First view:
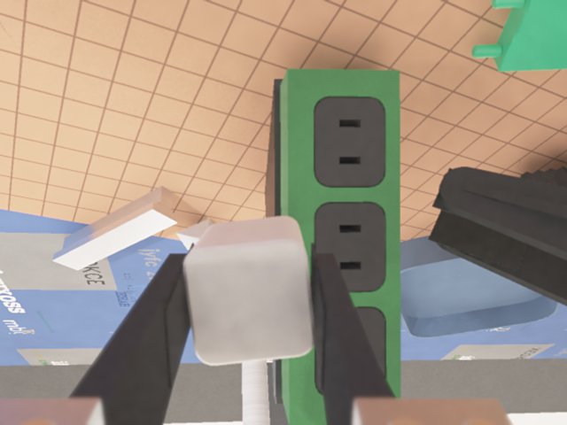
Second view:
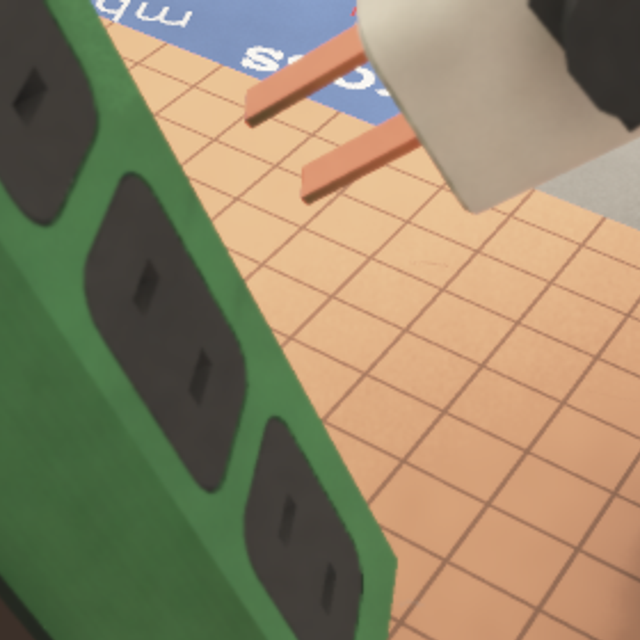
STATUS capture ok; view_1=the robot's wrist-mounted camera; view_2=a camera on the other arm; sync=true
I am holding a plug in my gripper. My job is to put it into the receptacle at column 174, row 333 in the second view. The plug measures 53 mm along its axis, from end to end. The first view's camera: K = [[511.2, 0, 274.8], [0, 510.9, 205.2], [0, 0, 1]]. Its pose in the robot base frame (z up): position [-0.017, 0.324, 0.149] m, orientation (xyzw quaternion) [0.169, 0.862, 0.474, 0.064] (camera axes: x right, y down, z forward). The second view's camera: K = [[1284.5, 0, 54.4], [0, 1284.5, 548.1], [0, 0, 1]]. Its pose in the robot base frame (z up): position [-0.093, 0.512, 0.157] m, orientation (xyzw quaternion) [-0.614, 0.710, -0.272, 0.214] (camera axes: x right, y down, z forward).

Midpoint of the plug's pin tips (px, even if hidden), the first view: (257, 251)
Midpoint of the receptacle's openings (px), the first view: (350, 247)
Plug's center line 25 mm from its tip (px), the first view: (254, 271)
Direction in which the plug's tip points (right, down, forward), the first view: [0.00, -0.13, 0.99]
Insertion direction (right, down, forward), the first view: [-0.08, -0.01, 1.00]
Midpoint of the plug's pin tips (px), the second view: (275, 149)
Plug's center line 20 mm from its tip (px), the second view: (430, 63)
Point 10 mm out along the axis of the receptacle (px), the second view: (258, 308)
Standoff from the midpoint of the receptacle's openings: 6.6 mm
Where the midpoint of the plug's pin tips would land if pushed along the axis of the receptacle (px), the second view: (226, 168)
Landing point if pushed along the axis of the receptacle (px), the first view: (256, 249)
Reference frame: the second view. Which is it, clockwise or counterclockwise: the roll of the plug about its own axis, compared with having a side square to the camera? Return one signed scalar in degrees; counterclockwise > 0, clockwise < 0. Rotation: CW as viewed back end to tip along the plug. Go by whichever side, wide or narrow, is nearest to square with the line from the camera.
29
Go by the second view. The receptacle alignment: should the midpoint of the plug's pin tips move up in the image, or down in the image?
Down
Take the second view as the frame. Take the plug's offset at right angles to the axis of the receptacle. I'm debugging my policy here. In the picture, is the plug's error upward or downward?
Upward
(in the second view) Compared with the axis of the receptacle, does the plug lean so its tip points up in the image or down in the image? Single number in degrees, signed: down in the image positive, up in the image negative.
8
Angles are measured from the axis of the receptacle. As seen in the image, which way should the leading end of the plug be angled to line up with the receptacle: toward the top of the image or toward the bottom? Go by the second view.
top
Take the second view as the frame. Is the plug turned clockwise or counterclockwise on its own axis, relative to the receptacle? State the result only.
Counterclockwise
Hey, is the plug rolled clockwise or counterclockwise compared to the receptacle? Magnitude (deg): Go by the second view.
6° counterclockwise
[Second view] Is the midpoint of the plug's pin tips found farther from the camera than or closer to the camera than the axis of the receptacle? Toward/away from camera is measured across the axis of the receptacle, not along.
Farther
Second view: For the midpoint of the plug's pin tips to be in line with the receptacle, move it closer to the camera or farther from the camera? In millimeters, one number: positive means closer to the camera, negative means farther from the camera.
28.0
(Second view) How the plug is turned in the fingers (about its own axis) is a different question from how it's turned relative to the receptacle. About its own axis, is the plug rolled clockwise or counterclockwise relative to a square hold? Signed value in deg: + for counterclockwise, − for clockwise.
6
